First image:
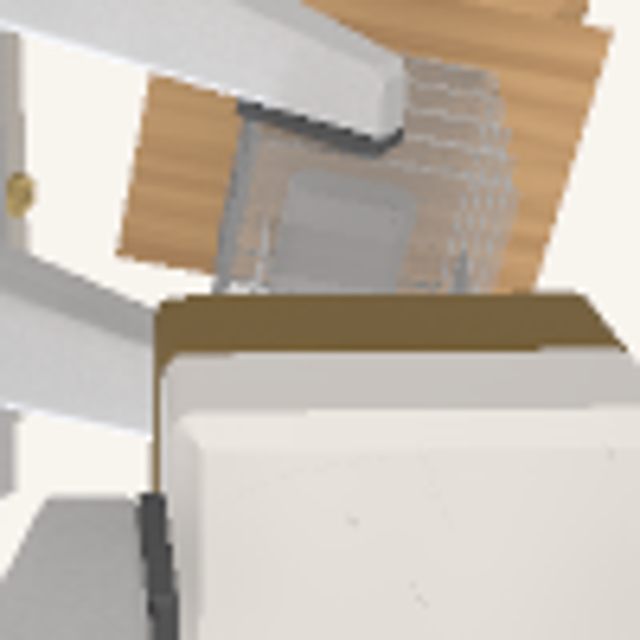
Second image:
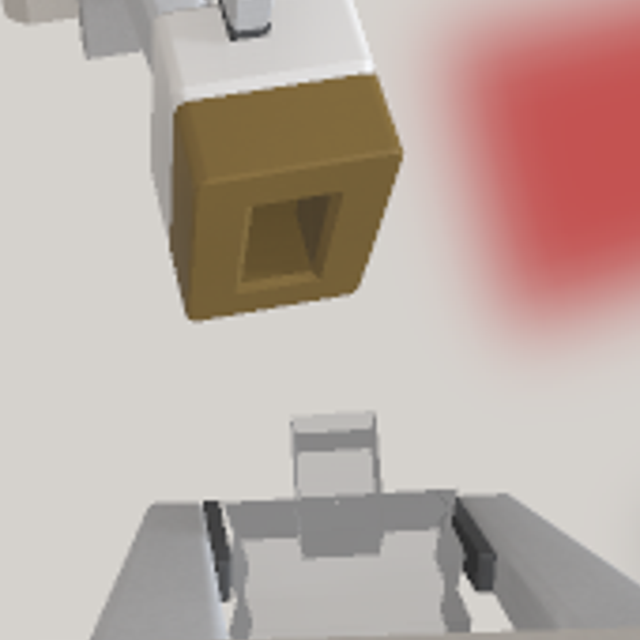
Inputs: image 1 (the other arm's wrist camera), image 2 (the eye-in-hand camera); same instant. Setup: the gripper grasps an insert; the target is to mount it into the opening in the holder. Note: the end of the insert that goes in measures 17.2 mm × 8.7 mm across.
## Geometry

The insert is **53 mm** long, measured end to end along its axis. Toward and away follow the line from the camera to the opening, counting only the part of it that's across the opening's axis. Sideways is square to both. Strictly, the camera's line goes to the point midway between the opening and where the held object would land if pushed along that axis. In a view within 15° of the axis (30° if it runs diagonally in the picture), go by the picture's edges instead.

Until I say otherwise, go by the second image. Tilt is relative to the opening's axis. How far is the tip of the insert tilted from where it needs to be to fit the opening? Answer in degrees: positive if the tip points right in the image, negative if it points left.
+11°
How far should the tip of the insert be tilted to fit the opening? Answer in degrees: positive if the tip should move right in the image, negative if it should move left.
-11°
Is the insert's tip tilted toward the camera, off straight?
Yes.
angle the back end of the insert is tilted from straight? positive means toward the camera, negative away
-5°
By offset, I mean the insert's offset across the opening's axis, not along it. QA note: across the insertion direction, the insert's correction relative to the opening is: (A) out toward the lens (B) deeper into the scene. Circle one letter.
A
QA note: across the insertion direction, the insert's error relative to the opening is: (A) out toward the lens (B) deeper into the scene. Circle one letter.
B
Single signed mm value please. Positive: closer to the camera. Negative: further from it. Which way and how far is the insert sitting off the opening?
-3
